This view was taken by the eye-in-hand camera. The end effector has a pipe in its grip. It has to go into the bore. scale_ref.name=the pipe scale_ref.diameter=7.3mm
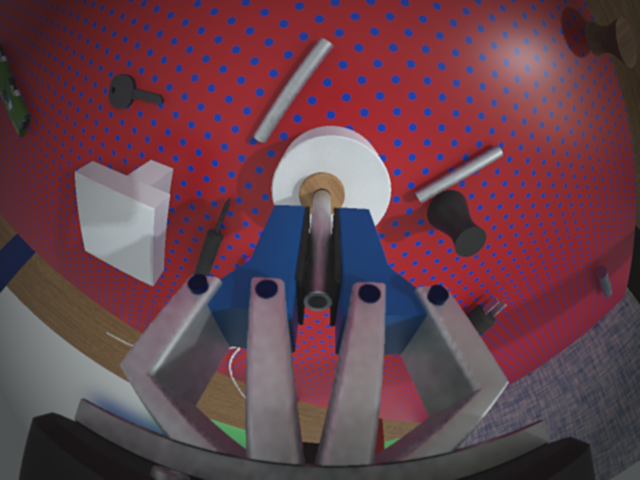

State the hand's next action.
It's lined up and straight, so guide it straight in.

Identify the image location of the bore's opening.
(321, 196)

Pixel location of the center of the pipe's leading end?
(322, 197)

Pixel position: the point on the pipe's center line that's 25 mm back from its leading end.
(320, 229)

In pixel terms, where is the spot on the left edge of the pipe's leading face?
(313, 197)

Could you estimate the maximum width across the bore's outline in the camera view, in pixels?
18

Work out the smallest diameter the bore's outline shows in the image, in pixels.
16

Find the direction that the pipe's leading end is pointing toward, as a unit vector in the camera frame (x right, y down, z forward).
[0.03, -0.58, 0.81]

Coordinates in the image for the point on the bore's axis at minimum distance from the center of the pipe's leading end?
(321, 197)

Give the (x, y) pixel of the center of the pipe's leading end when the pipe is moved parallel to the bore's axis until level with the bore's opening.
(322, 196)

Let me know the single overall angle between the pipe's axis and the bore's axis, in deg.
0
